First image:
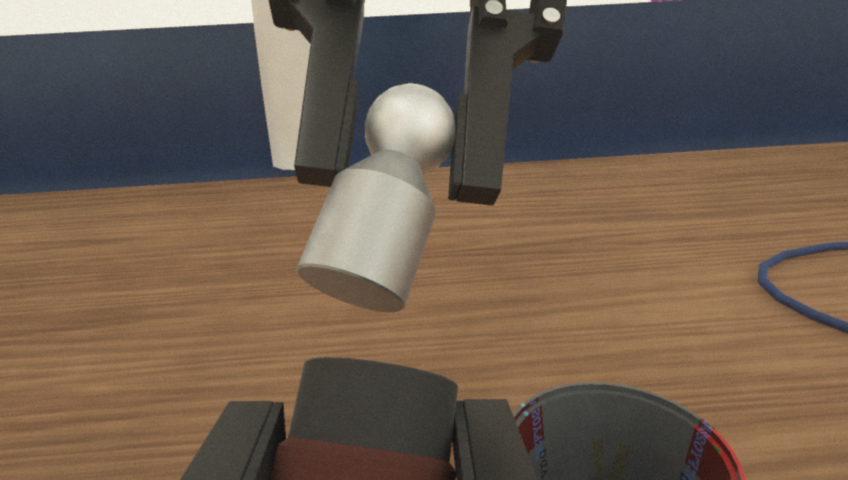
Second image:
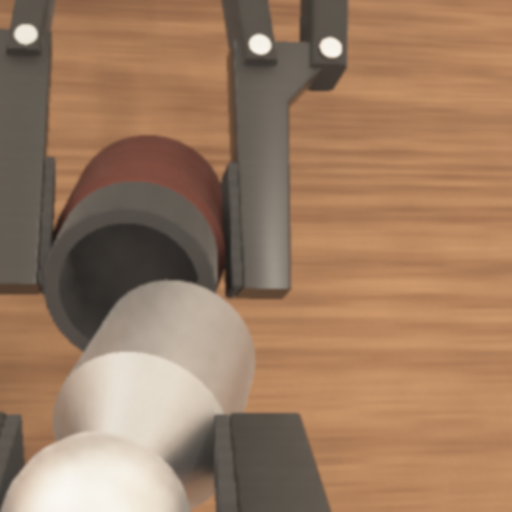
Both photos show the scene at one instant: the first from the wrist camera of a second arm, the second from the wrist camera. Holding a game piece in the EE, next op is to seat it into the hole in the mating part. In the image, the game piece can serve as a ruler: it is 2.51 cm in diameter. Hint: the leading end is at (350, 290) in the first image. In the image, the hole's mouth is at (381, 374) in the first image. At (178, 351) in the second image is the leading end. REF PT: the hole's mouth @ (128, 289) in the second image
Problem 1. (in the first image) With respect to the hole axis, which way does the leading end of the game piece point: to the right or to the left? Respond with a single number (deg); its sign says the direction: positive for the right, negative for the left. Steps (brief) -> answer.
Leading end at (350, 290)
50 mm back along its center line: (418, 108)
If it were straight, that would be at (387, 102)
The difference has a component of 32.3 px to the right
At about 3.98 px/mm, that's 32.3 / 3.98 = 8.1 mm
Its tail end leans asin(8.1 / 50) = 9° that way, so its leading end points to the left
Answer: -9

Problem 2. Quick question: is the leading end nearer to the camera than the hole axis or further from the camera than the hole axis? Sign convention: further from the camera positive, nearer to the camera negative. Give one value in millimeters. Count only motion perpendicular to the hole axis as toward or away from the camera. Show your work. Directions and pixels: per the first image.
The first image: leading end at (350, 290), hole at (381, 374)
The second image: leading end at (178, 351), hole at (128, 289)
Let g be the gap along the axis, d the offset away from the first image's camera, and s the offset to the right in the first image
s ≈ -9.6 mm
In the first image it looks 16.5 mm out along the axis: 0.99 g - 0.14 d - 0.01 s = 16.5
In the second image it looks 7.5 mm out along the axis: 0.44 g + 0.86 d + 0.26 s = 7.5
Solving: g = 17.0 mm, d = 2.9 mm
Answer: 2.9
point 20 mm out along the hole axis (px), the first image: (396, 281)
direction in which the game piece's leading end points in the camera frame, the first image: [-0.30, 0.88, -0.37]
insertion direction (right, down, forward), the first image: [-0.14, 0.92, -0.38]
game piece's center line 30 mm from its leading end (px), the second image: (127, 465)
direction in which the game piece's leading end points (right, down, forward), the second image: [0.24, -0.25, 0.94]
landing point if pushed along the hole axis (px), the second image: (183, 303)
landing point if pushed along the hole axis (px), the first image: (334, 368)

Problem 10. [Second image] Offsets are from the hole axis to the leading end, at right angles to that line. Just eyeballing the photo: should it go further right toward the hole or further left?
It should go further left.

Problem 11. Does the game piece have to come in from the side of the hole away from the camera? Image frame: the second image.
Yes
